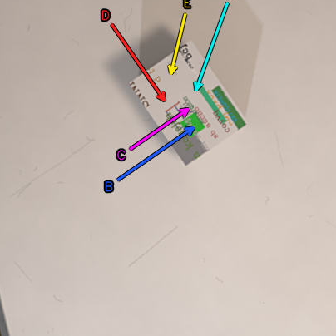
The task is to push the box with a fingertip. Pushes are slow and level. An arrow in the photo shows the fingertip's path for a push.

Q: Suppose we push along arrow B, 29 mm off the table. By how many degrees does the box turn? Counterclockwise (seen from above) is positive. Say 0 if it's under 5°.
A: 15
